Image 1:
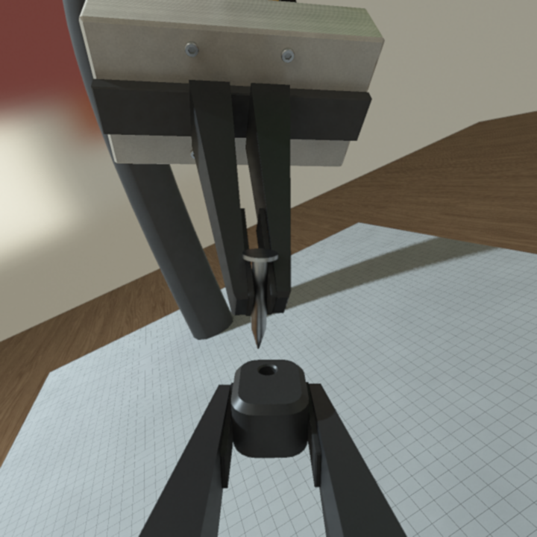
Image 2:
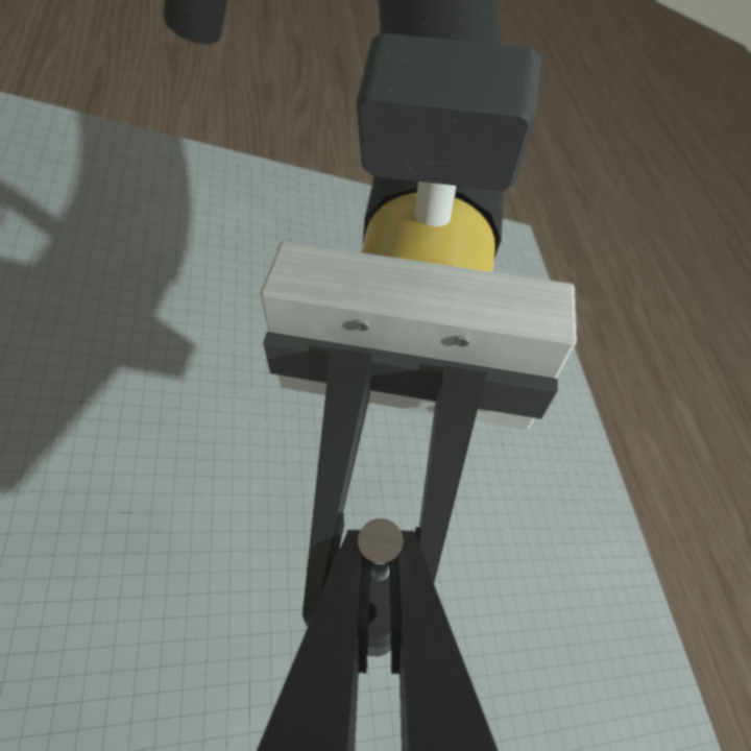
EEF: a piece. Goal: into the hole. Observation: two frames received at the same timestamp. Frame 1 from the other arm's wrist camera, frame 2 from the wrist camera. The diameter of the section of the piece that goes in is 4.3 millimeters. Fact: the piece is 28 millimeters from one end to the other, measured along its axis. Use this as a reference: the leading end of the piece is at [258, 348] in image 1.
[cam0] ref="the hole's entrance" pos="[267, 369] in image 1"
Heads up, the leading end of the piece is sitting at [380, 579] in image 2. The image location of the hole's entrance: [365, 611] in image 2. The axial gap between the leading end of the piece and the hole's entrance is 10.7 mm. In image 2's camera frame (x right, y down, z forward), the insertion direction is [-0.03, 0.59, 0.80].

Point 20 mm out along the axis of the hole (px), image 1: [266, 309]
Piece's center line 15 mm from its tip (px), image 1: [259, 299]
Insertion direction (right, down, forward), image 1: [0.01, 0.95, 0.30]
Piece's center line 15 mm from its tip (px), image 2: [380, 560]
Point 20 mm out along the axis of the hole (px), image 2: [366, 591]
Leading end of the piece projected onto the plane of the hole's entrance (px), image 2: [378, 590]
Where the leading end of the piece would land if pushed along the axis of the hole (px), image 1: [259, 380]
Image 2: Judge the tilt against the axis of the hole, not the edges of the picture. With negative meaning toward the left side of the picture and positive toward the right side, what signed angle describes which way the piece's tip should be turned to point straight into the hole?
-2°
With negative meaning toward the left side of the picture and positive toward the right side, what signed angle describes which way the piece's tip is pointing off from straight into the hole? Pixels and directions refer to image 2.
+2°
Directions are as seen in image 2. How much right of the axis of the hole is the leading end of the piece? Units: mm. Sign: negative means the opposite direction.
3.5
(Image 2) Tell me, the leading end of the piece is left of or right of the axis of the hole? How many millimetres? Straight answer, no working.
3.5 mm right
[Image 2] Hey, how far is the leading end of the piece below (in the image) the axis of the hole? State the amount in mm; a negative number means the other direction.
-5.2
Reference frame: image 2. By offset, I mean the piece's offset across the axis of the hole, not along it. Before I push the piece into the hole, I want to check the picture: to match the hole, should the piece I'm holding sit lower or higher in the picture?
lower
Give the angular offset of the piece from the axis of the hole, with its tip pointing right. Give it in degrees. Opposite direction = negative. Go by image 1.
-2
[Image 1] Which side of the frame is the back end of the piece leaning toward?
Right
